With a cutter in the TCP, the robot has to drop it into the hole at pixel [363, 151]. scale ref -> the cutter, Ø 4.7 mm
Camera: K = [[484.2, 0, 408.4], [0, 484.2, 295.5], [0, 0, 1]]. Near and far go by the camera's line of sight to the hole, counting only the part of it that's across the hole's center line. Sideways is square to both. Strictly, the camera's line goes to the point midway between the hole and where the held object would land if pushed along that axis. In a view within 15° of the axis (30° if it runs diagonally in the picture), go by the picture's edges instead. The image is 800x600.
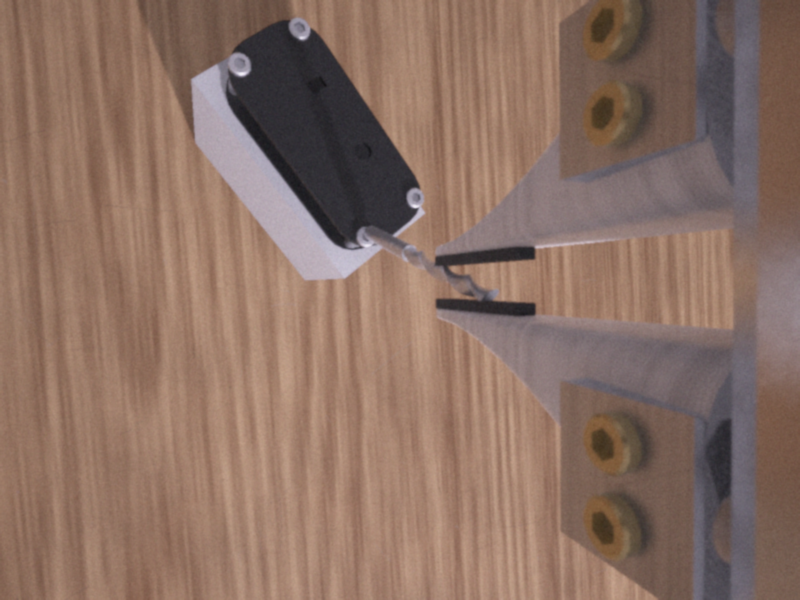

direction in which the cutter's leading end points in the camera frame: [-0.41, -0.30, 0.86]
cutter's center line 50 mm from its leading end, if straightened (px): (438,211)
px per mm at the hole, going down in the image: 3.1
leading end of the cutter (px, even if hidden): (370,232)
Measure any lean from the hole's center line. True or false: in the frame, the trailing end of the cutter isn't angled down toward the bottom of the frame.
False
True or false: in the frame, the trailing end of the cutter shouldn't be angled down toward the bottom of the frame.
True
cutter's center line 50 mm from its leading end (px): (441,270)
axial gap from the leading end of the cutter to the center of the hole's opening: 0.37 cm
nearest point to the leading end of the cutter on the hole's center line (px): (366,148)
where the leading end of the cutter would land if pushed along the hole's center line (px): (367,233)
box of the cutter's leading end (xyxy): [365, 226, 376, 238]
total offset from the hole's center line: 2.74 cm
